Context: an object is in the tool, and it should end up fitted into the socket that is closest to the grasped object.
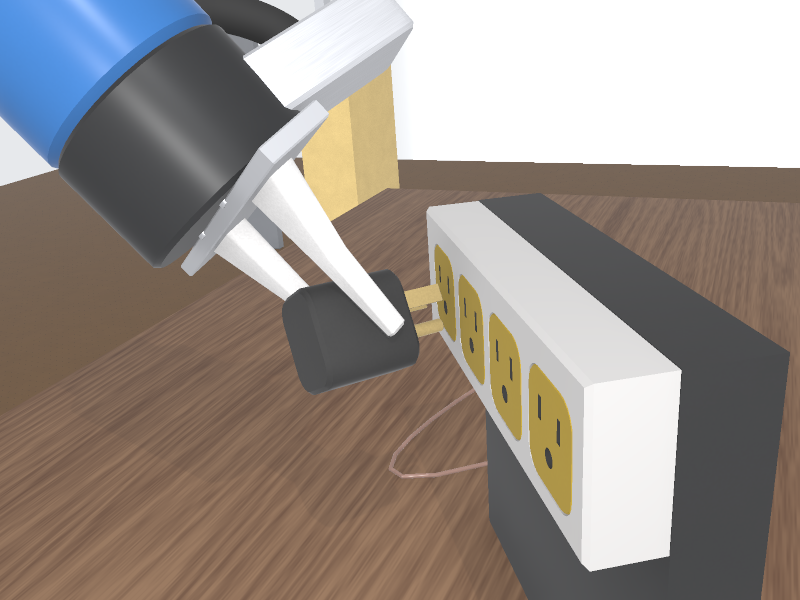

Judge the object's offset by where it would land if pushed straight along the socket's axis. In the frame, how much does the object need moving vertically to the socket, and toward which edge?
6 mm, toward the top edge
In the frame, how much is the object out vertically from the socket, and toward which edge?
6 mm, toward the bottom edge
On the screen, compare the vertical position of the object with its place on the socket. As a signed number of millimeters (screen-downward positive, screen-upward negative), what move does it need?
-6 mm
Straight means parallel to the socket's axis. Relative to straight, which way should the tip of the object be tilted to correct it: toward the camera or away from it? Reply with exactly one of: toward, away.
toward
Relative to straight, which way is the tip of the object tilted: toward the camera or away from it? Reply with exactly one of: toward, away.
away
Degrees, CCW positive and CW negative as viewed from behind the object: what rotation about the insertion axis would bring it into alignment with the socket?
-30°
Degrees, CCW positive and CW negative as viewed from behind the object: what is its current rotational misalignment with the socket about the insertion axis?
30°
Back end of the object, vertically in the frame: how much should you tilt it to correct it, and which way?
6°, up
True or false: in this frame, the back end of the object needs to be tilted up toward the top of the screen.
True
